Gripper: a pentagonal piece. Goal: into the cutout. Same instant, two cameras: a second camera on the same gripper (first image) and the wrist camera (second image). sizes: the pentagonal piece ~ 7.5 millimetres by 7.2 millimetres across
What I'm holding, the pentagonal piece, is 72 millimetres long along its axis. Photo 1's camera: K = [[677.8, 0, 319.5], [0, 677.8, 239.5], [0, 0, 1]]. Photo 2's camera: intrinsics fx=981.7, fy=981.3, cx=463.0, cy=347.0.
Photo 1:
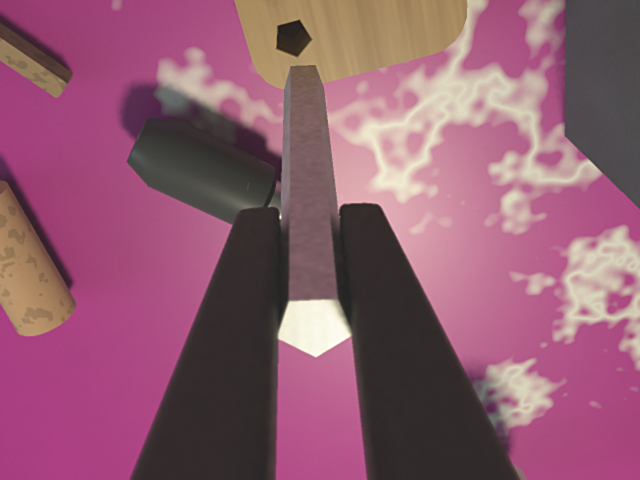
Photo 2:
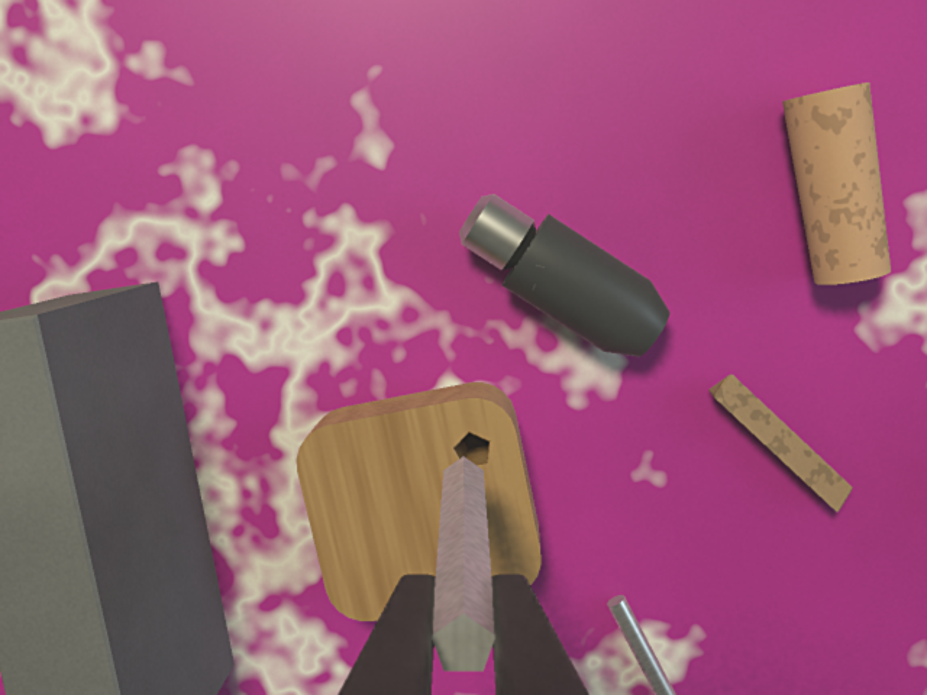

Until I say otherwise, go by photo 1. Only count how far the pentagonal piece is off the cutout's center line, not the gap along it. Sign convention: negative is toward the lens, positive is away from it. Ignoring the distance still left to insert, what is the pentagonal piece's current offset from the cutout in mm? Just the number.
1.9

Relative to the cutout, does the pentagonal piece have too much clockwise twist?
Yes.

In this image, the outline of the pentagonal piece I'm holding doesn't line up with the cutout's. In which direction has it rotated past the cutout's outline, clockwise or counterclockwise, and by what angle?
Clockwise, 12°.

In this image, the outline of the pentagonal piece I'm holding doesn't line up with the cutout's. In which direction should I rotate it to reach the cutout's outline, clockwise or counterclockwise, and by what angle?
Counterclockwise, 12°.

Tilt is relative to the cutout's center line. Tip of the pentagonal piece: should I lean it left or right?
Left.
